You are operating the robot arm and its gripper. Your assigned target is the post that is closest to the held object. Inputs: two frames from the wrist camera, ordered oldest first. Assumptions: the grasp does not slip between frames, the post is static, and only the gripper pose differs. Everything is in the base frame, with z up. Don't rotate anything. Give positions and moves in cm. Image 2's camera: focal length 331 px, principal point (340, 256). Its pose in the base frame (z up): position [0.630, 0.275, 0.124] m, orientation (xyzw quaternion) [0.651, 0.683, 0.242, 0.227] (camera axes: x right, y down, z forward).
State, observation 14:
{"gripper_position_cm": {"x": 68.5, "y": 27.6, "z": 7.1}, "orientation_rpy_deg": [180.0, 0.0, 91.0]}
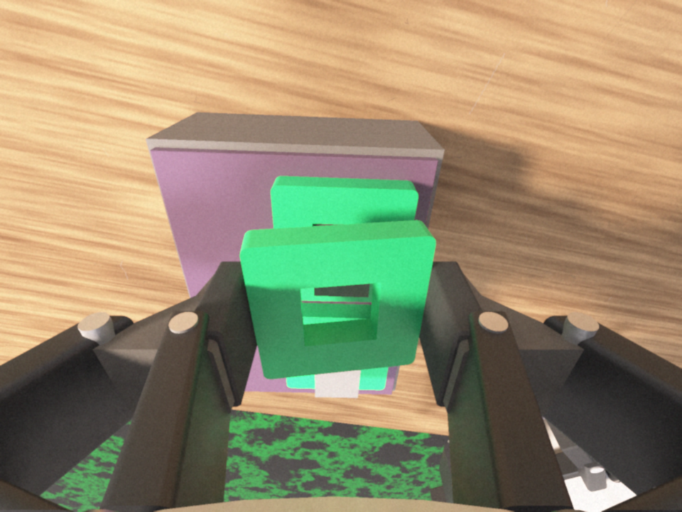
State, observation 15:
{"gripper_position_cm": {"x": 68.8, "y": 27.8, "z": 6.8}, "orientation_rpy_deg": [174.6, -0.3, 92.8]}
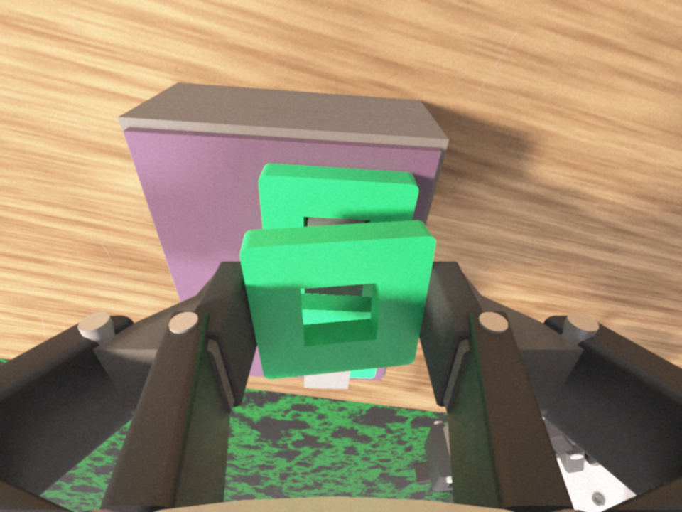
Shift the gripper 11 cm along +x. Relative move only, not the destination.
{"x": 11.0, "y": 0.0, "z": 0.0}
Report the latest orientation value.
[174.6, -0.3, 92.8]
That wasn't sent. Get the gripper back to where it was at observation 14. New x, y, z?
{"x": 68.5, "y": 27.6, "z": 7.1}
